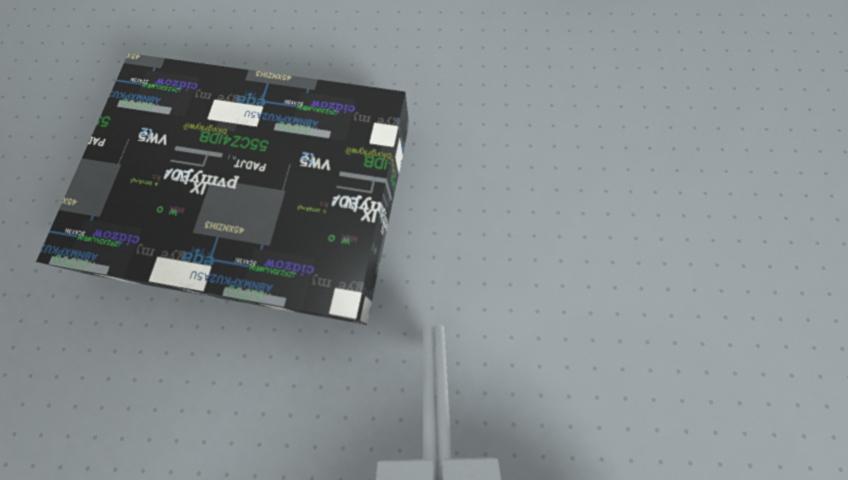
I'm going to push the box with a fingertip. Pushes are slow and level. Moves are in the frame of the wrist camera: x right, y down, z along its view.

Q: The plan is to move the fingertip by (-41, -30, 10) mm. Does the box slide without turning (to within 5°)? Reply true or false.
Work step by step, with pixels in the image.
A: The push goes from (433, 340) to (332, 260).
In the image, it goes mostly left.
The center of mass is at (244, 185).
The push's line passes through the center of mass.
Pushing left, through the center of mass, slides it with almost no turn.
Answer: true
